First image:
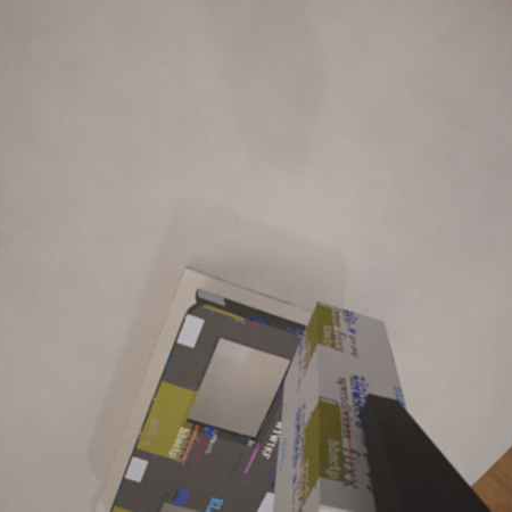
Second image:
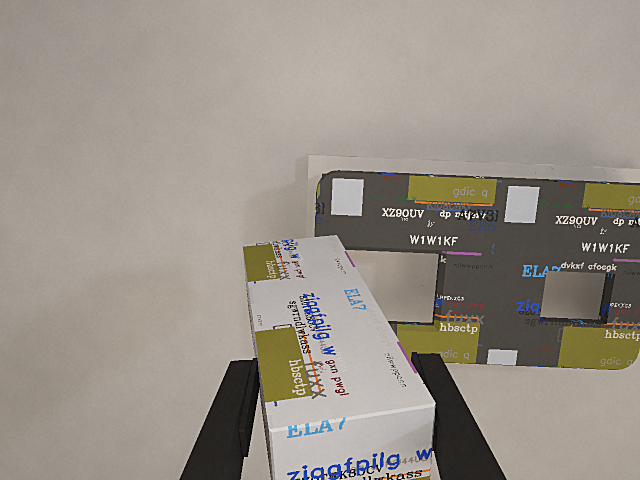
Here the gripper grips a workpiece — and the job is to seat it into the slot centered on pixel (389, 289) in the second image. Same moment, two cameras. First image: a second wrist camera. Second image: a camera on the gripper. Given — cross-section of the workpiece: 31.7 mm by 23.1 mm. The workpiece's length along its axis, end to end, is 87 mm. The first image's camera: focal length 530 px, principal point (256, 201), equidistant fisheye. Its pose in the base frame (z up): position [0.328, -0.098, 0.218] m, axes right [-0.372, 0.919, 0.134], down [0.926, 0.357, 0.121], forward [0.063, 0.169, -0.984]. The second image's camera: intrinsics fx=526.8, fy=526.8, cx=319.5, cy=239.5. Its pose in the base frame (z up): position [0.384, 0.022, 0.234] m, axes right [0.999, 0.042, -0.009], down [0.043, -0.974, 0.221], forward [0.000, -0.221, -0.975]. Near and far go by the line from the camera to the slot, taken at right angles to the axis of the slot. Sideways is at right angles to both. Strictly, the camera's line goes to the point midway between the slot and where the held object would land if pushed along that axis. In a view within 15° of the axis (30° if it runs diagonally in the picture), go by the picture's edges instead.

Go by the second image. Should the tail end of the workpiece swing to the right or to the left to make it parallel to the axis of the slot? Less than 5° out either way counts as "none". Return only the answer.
left
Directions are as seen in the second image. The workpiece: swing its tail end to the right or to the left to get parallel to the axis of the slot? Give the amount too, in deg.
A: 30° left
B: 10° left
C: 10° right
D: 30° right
B
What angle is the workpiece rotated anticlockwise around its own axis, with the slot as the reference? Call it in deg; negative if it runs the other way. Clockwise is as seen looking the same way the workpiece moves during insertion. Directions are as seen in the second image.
5
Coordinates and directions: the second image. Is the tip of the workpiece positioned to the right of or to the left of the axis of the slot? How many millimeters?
left, 35.0 mm
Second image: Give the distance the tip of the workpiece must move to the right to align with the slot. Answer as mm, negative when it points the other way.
35.0
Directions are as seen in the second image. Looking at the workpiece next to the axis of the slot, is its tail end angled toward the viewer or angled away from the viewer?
away
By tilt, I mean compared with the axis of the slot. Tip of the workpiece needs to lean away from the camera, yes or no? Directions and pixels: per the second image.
Yes
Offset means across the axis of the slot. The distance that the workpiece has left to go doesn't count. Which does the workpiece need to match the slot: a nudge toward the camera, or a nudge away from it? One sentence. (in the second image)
It needs a nudge away from the camera.
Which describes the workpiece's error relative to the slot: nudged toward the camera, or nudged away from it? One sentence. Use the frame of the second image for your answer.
It's nudged toward the camera.
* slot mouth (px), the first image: (239, 394)
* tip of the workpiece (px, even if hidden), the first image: (333, 351)
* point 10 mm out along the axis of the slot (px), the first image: (242, 406)
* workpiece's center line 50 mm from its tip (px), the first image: (339, 450)
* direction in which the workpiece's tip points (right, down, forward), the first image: [0.09, -0.25, 0.96]
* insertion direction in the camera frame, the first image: [-0.13, -0.12, 0.98]
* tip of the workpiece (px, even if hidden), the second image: (291, 270)
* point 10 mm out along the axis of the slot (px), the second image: (392, 297)
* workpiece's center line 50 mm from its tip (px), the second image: (319, 354)
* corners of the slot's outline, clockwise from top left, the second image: (343, 250), (441, 255), (434, 327), (339, 323)
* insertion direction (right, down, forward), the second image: [0.01, -0.22, 0.98]
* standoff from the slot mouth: 29.8 mm
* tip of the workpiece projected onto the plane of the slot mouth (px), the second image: (296, 249)
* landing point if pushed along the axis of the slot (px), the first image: (312, 321)
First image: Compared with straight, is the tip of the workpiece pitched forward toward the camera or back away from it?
The tip is pitched forward toward the camera.
